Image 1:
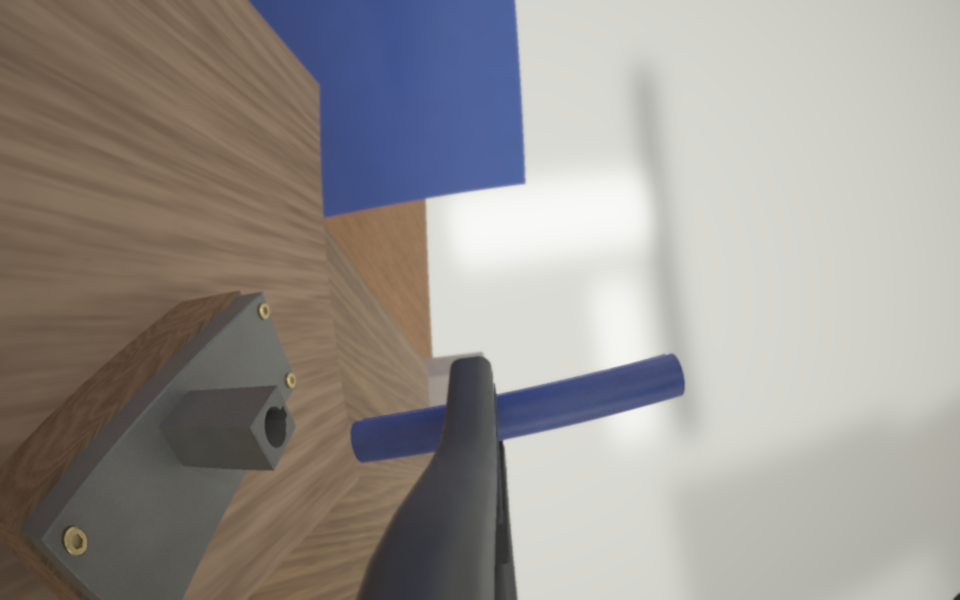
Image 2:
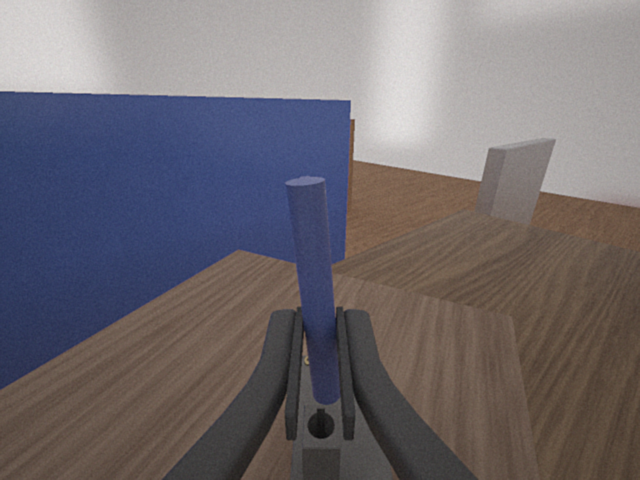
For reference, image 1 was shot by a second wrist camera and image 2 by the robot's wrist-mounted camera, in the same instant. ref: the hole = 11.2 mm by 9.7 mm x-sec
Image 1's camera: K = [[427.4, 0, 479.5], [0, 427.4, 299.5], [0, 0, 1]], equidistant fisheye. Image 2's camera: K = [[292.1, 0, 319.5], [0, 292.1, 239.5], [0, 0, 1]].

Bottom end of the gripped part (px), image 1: (359, 441)
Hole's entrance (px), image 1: (276, 427)
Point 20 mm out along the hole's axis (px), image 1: (353, 423)
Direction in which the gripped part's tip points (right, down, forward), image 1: [-0.97, 0.22, 0.07]
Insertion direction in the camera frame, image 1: [-0.99, 0.13, 0.06]
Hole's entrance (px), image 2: (321, 424)
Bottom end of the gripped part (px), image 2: (326, 392)
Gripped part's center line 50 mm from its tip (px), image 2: (311, 246)
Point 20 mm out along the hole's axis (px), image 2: (321, 384)
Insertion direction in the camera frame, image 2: [0.00, 0.91, 0.41]
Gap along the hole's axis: 21.8 mm
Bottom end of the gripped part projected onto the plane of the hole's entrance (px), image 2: (326, 436)
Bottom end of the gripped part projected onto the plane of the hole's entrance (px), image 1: (272, 444)
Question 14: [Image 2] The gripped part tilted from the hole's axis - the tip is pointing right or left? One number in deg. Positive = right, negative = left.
4.8
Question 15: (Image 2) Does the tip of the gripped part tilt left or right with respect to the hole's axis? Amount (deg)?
Right, 4.8°
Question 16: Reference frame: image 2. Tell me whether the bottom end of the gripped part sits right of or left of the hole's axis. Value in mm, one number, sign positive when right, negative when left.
1.8
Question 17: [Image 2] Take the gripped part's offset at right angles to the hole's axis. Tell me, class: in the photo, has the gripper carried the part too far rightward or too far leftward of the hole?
It has carried it too far rightward.
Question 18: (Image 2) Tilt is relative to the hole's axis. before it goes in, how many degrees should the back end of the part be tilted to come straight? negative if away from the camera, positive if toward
+1.5°
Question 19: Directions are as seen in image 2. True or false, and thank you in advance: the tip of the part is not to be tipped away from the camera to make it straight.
False
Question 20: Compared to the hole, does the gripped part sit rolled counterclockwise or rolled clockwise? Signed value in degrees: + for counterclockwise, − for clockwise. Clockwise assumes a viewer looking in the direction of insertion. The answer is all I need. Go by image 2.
3.8
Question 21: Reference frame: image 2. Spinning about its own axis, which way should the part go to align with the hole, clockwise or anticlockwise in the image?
It should go clockwise.
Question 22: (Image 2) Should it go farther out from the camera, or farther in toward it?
Farther out from the camera, 4.1 mm.
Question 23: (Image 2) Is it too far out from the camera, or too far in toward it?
Too far in toward the camera, 4.1 mm.
